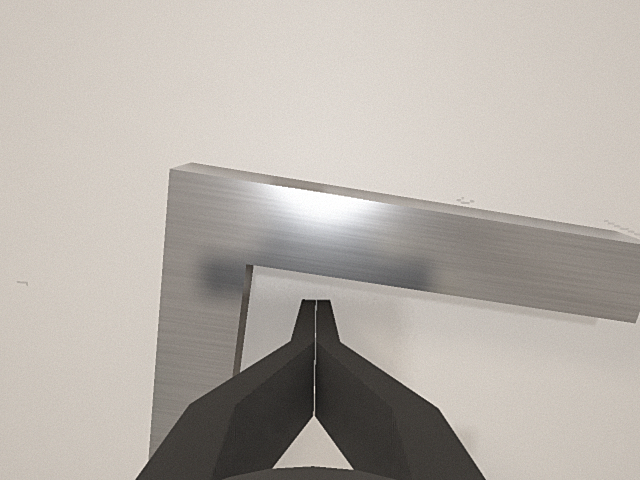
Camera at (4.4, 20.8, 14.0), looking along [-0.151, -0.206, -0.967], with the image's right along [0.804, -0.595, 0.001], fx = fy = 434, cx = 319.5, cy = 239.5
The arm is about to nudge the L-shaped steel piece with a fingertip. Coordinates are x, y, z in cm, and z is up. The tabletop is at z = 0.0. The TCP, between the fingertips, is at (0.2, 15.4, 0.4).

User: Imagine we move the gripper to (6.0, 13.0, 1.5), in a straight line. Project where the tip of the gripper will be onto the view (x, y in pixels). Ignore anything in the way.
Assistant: (509, 303)

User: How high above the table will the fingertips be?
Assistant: 1.5 cm

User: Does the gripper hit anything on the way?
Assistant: Yes
